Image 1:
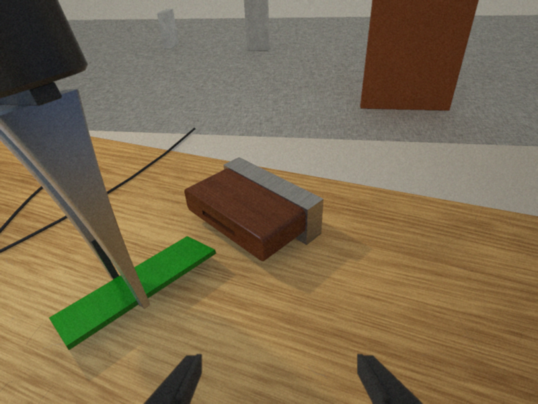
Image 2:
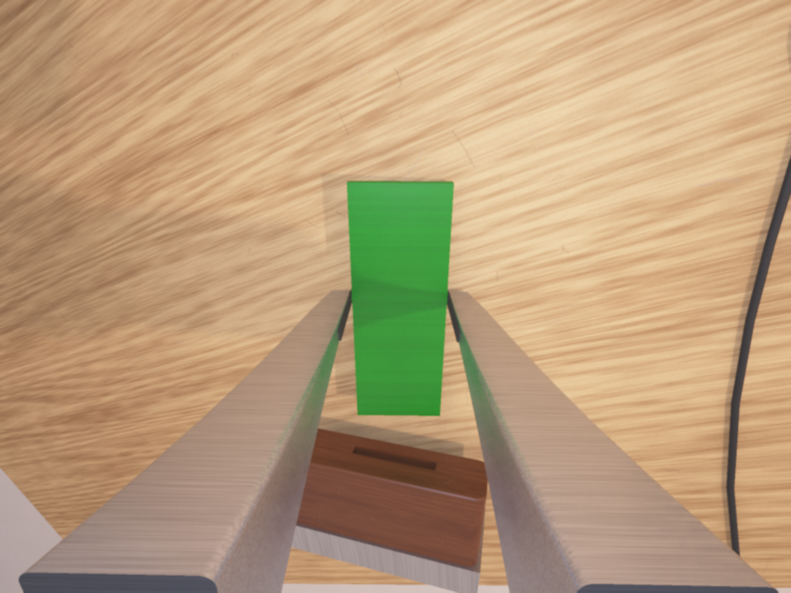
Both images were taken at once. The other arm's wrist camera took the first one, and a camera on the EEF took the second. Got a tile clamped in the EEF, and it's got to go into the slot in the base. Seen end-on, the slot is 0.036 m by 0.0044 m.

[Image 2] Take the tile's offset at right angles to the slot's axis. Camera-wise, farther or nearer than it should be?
Farther
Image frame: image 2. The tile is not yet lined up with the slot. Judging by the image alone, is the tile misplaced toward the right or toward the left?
Toward the right
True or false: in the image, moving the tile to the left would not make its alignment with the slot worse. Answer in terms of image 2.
True
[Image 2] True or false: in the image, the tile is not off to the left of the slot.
True
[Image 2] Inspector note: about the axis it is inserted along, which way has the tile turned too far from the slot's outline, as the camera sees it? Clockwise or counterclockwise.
counterclockwise
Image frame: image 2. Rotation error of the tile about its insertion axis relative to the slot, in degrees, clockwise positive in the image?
-13.9
